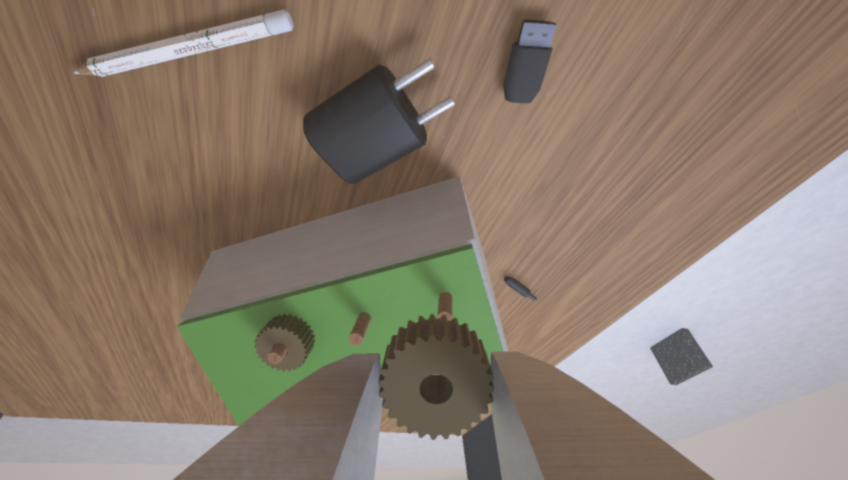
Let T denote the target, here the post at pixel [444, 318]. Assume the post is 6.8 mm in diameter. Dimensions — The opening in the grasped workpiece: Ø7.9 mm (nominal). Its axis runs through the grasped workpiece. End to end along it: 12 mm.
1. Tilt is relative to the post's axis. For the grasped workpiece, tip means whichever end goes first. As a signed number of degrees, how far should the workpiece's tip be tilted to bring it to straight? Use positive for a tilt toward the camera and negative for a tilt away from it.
+9°
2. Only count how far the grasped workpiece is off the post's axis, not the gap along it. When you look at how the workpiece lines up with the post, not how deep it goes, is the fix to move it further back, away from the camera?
Yes
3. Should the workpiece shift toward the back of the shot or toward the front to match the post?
Toward the back
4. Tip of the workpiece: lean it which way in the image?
Right
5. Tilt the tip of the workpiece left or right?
Right
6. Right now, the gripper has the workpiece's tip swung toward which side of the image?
Left
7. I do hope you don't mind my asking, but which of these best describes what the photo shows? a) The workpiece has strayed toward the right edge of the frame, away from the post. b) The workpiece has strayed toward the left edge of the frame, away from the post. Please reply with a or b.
b
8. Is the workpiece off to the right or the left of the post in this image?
The left
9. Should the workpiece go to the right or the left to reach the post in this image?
The right
